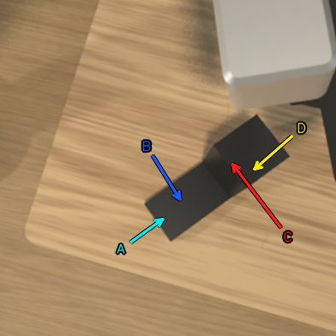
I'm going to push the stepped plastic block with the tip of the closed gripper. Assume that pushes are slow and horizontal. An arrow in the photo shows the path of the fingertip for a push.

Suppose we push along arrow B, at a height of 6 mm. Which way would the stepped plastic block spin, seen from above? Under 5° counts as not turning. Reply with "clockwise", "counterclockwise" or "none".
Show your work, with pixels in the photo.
The push goes from (152, 156) to (179, 199).
In the photo, it goes mostly down.
The center of mass is at (229, 169). Projected to the push's height, it's at (224, 174).
The push's line passes left of the center of mass.
Pushing down, left of the center of mass, turns it counterclockwise.
Answer: counterclockwise
